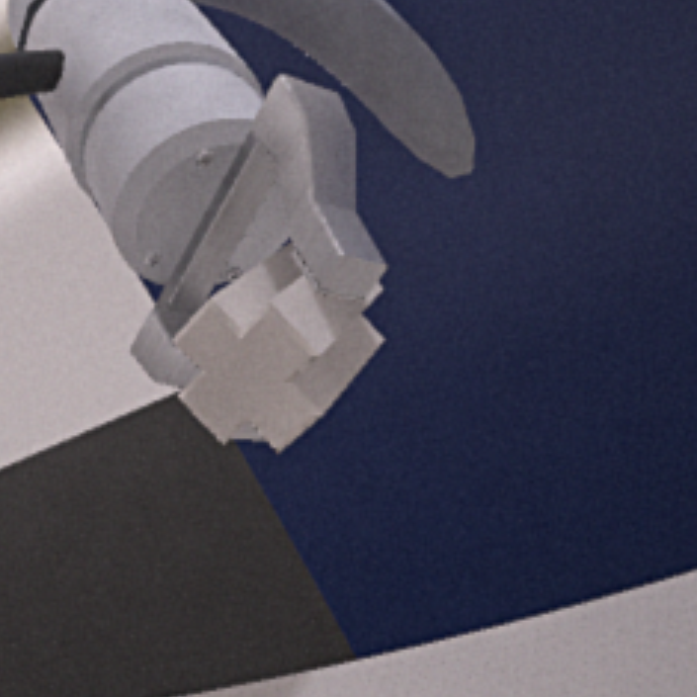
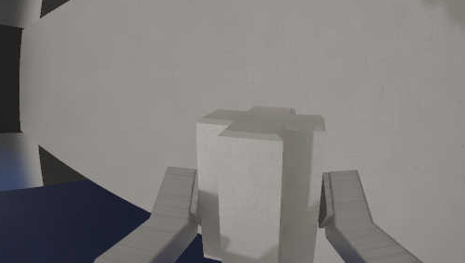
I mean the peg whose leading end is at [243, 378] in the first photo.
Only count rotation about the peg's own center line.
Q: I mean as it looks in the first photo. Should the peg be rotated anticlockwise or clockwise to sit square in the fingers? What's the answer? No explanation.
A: anticlockwise

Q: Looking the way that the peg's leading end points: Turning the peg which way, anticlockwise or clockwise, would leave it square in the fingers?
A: clockwise

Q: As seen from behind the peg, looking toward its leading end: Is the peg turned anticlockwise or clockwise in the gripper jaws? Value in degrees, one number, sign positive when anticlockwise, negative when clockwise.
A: +11
